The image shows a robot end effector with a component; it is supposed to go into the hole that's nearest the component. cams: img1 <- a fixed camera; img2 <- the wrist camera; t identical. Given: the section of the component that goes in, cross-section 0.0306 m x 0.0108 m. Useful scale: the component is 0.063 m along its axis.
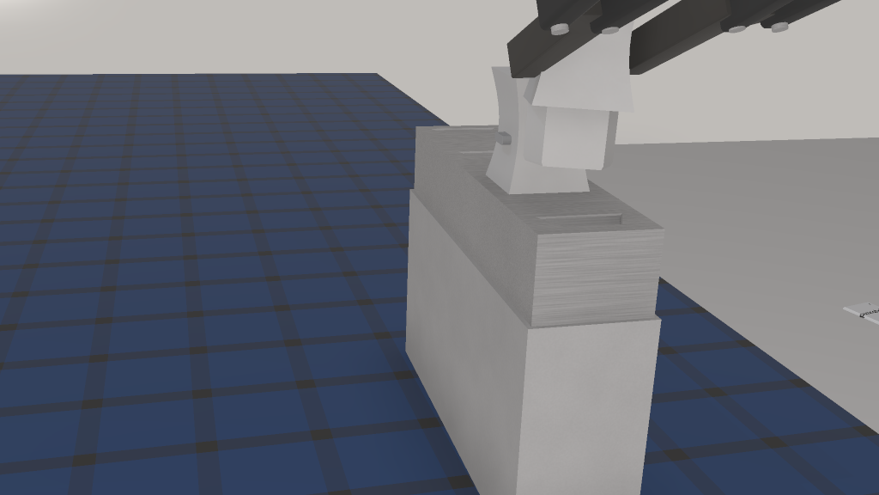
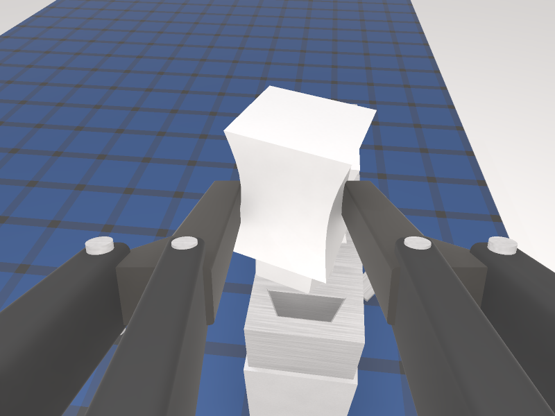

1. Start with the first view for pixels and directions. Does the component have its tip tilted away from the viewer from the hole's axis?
no

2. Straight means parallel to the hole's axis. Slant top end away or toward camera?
toward

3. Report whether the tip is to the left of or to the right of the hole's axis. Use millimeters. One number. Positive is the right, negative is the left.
-7

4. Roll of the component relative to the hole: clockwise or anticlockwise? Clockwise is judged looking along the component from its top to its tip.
clockwise

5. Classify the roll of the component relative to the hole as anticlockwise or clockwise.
clockwise

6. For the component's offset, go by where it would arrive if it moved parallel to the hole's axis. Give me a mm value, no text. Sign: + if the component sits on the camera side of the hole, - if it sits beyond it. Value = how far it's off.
3
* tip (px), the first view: (569, 165)
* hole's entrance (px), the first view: (586, 220)
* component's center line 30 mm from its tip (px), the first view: (579, 74)
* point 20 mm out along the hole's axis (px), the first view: (591, 163)
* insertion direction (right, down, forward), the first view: [-0.04, 0.95, 0.32]
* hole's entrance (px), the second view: (305, 305)
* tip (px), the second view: (287, 274)
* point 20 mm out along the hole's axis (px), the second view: (307, 275)
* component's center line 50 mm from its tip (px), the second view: (300, 161)
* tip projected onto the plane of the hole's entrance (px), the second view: (286, 302)
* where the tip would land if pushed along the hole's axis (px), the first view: (565, 220)
